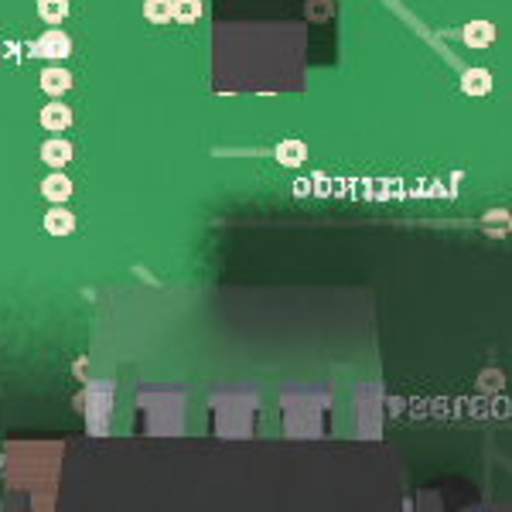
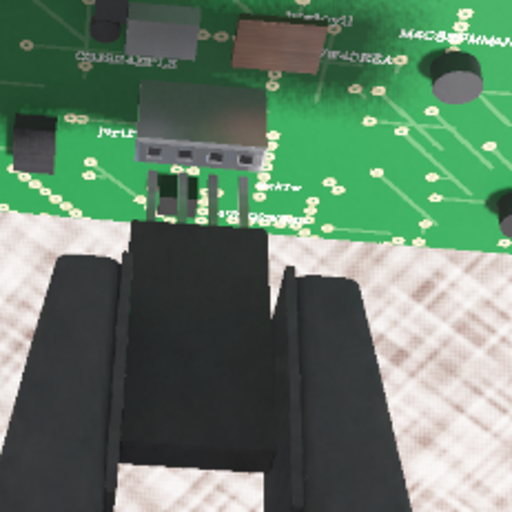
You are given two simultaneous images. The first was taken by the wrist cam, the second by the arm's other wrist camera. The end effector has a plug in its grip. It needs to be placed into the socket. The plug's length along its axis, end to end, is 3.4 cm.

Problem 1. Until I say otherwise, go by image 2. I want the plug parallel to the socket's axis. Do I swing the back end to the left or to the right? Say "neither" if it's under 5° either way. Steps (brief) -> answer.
Tip at (197, 176)
30 mm back along its center line: (197, 417)
If it were straight, that would be at (192, 416)
The difference has a component of 4.8 px to the right
At about 10.07 px/mm, that's 4.8 / 10.07 = 0.5 mm
Its back end leans asin(0.5 / 30) = 1° that way, so its tip points to the left
Answer: neither
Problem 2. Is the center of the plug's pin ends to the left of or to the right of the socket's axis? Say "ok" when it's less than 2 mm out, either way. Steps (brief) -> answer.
Tip at (197, 176), socket at (200, 157)
Gap along the axis ≈ 0.2 mm
Pushed straight in, it lands at (197, 174)
Its miss has a component of 2.3 px to the left
Scale that way ≈ 8.71 px/mm
Offset = 2.3 / 8.71 = 0.3 mm
Answer: ok
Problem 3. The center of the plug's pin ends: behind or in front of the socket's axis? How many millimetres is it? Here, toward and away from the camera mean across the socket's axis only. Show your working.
Image 2: tip at (197, 176), socket at (200, 157)
Image 1: tip at (234, 371), socket at (234, 424)
Let g be the gap along the axis, d the offset away from image 2's camera, and s the offset to the right in image 2
s ≈ -0.3 mm
In image 2 it looks 2.2 mm out along the axis: 0.78 g + 0.62 d = 2.2
In image 1 it looks -2.5 mm out along the axis: 0.58 g - 0.81 d + 0.07 s = -2.5
Solving: g = 0.2 mm, d = 3.2 mm
Answer: 3.2 mm behind
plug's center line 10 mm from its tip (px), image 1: (230, 503)
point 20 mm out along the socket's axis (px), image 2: (197, 309)
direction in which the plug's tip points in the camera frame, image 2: [0.04, -0.69, 0.72]
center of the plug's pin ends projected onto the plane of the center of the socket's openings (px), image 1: (234, 368)
